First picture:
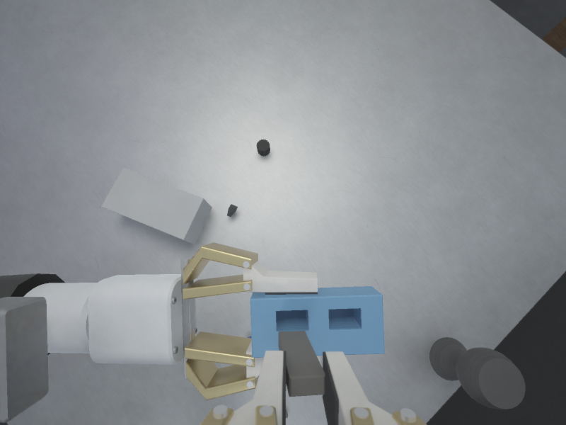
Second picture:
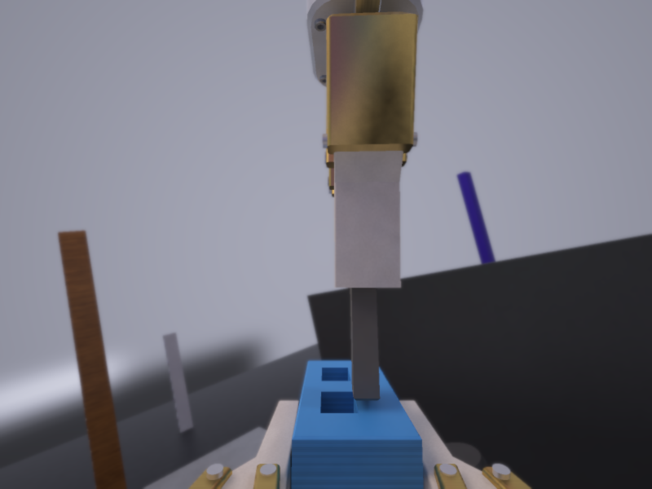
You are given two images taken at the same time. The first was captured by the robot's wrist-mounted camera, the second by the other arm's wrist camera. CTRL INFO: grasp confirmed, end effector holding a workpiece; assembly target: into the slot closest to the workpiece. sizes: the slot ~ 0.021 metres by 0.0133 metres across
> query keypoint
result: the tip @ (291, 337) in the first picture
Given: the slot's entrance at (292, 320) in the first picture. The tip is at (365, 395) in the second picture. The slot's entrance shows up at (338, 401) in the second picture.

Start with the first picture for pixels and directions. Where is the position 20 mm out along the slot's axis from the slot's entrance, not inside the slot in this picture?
(293, 333)
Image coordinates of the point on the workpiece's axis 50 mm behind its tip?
(306, 384)
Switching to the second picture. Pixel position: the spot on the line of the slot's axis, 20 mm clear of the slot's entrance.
(338, 347)
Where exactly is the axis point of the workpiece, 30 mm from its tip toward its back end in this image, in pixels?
(362, 313)
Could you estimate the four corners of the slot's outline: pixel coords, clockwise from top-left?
(321, 391), (353, 391), (358, 413), (320, 413)
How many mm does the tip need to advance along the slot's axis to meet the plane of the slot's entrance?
3 mm
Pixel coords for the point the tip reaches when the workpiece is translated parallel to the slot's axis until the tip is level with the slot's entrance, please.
(365, 402)
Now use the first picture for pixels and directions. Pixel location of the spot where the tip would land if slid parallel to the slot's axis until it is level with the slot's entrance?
(291, 336)
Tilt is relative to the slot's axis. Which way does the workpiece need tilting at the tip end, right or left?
Right
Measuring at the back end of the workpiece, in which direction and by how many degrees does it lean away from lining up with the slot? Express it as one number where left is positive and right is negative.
-7°
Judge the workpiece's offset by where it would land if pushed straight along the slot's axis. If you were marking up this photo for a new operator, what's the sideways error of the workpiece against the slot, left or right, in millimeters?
Left, 1 mm
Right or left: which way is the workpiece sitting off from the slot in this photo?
left
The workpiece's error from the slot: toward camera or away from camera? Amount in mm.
Away from camera, 10 mm.
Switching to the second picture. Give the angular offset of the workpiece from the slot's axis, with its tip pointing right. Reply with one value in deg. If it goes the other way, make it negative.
1
